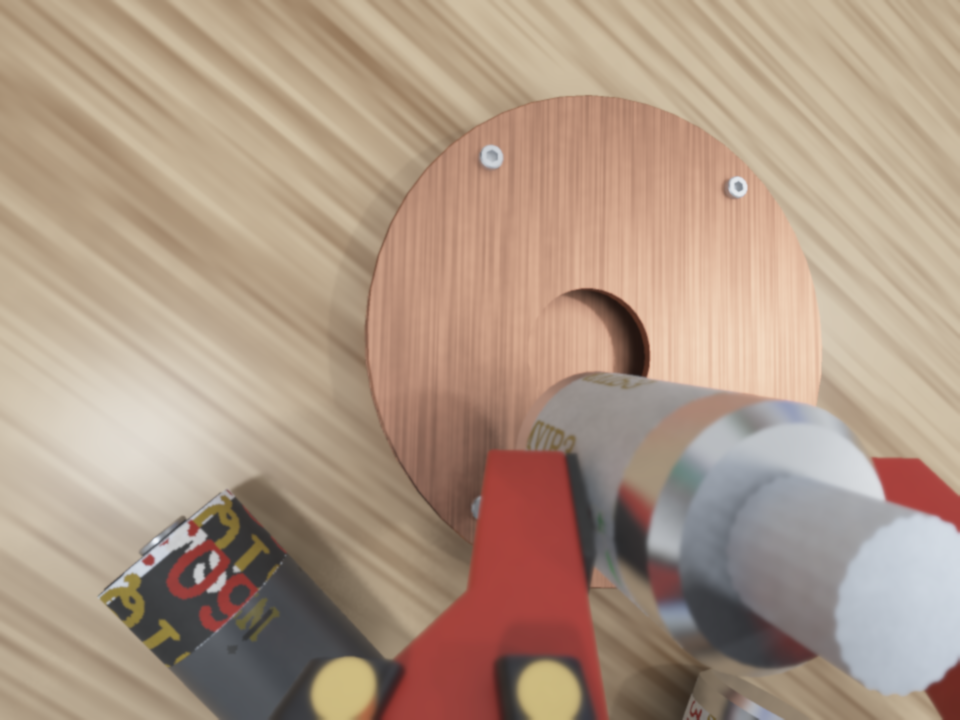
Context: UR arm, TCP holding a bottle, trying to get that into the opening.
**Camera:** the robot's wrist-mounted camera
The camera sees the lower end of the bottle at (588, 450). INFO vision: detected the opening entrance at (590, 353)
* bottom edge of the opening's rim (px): (590, 419)
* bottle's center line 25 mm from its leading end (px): (669, 489)
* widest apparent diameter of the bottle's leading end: 138 px
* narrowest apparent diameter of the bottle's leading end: 125 px
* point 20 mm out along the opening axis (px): (635, 346)
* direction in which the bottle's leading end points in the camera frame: [-0.24, -0.05, 0.97]
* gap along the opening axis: 25.8 mm
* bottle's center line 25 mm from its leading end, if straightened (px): (668, 469)
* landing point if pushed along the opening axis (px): (539, 438)
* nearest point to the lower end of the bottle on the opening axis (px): (651, 344)
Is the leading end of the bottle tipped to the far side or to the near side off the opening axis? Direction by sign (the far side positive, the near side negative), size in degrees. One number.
0
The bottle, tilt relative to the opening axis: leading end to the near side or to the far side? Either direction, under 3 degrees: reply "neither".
neither
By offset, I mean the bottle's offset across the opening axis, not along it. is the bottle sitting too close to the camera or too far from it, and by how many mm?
too close to the camera, 12.2 mm
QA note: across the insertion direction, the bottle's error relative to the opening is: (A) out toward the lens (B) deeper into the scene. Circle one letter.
A
